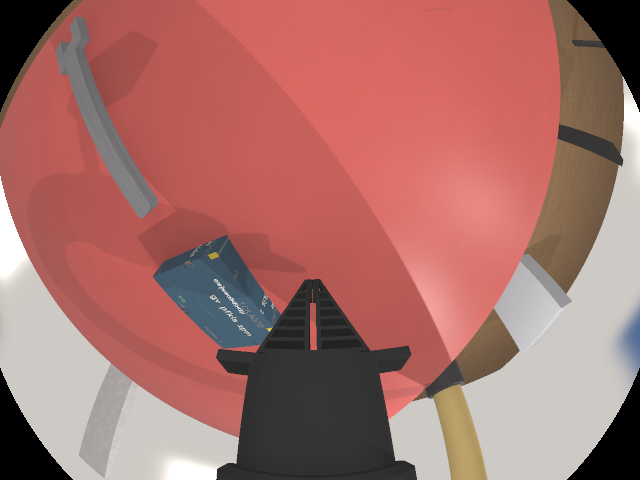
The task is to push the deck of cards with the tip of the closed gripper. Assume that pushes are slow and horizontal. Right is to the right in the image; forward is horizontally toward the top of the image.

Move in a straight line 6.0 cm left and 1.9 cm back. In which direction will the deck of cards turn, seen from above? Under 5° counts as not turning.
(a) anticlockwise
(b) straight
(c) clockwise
b

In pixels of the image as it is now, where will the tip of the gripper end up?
(235, 299)

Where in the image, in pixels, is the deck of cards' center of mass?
(222, 304)
